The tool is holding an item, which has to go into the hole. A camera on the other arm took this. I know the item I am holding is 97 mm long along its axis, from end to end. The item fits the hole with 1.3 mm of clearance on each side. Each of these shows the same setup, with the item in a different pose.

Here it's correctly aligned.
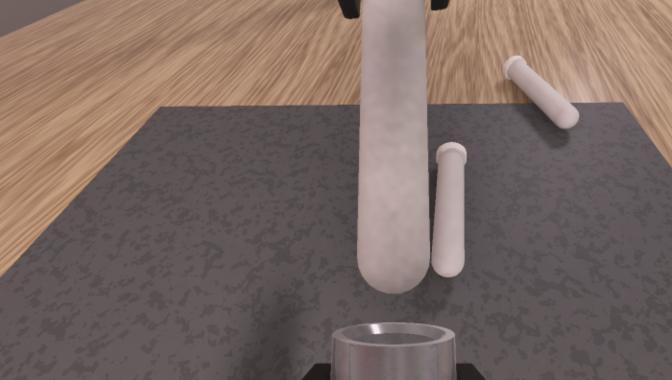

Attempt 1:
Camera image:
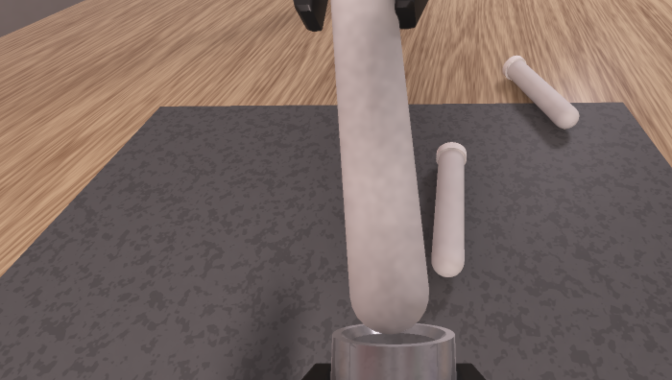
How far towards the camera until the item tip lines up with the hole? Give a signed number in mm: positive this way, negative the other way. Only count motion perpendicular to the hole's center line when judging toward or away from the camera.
-5.0

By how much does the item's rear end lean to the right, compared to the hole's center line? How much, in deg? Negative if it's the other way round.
-5

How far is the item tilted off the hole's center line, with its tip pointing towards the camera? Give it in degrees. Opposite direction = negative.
+1

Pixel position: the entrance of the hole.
[393, 332]

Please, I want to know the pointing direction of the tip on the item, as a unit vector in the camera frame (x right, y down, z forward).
[0.09, 0.97, -0.20]

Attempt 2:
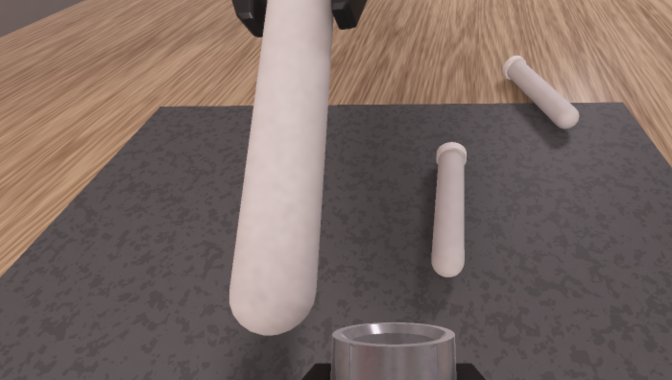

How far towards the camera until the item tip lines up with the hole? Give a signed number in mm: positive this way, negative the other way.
-3.5

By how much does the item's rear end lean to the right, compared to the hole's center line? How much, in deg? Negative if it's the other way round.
+1

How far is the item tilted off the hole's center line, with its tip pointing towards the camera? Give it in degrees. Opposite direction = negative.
+4

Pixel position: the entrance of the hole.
[393, 332]

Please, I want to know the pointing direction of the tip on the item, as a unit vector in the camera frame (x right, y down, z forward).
[0.00, 0.96, -0.26]

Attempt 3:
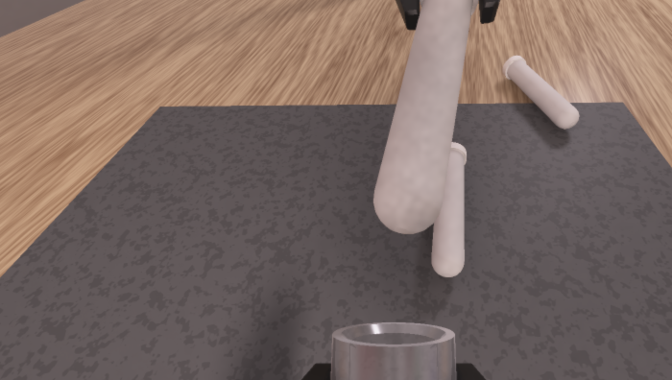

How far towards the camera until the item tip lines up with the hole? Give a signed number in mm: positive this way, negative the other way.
-0.4

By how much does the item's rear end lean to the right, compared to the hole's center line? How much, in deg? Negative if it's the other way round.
+11

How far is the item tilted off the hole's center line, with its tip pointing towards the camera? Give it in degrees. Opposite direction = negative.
+15

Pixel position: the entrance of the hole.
[393, 332]

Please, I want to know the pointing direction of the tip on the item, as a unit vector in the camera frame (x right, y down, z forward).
[-0.20, 0.88, -0.42]

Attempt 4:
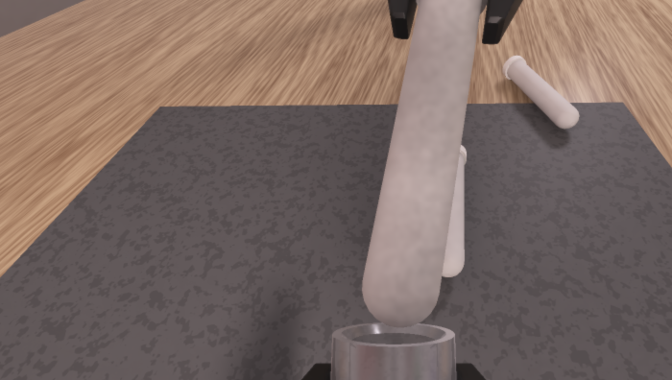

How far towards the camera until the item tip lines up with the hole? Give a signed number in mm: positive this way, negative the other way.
-4.0

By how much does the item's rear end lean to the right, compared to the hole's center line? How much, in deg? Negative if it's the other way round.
+11

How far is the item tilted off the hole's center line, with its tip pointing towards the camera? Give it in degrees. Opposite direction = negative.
+3

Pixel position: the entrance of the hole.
[393, 332]

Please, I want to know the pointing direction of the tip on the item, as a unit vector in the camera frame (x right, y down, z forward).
[-0.18, 0.95, -0.24]

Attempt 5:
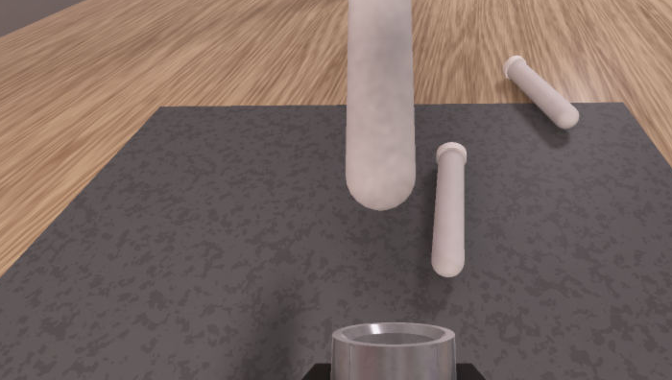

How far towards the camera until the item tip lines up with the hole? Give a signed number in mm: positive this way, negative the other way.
-0.5

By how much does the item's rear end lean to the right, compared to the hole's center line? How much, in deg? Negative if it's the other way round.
-1

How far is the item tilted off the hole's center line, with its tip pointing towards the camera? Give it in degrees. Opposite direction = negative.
0

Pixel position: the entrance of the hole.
[393, 332]

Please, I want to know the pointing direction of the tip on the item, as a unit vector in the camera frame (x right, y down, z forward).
[0.01, 0.98, -0.19]
